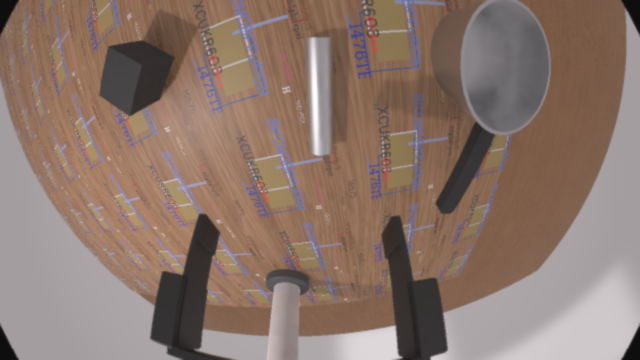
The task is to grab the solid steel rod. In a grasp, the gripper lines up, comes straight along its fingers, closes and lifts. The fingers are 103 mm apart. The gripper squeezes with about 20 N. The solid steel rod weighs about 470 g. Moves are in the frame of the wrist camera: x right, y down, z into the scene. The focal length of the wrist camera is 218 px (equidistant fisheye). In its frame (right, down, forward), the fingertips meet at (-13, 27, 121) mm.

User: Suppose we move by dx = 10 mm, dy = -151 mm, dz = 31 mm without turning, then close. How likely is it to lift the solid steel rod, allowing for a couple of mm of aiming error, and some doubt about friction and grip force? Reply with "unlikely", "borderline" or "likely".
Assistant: unlikely
